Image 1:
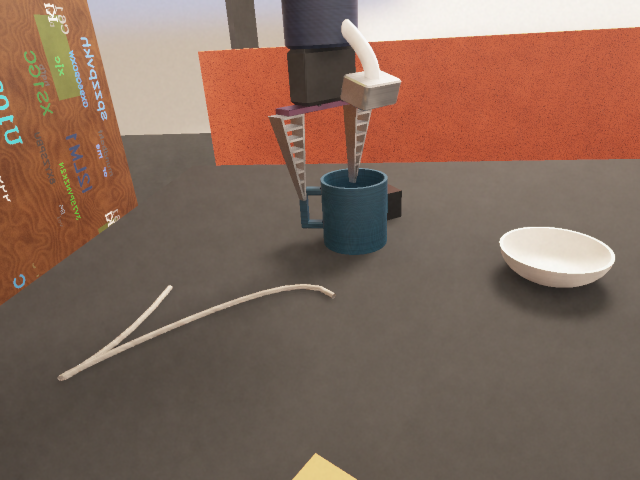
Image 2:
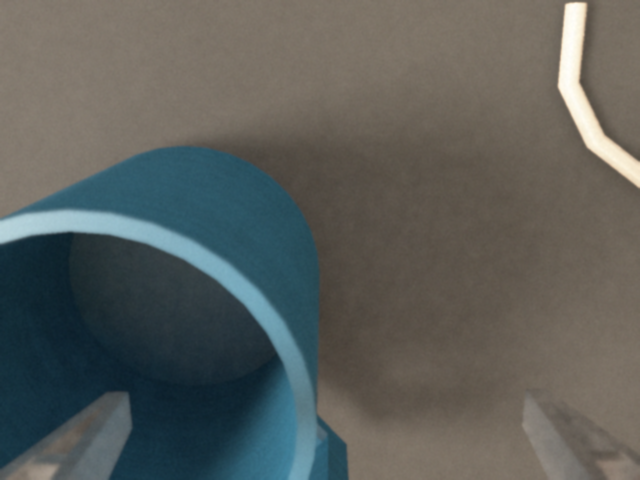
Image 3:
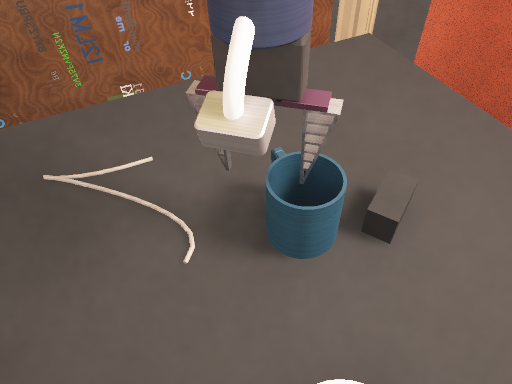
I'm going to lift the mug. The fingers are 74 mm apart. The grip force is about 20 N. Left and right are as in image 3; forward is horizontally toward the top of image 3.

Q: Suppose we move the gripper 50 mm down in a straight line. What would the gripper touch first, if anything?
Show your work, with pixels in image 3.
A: Path of the gripper's tip: [264, 174] to [265, 206]
Height above the table: 79 mm to 29 mm
Nothing is in the way.
Answer: Nothing
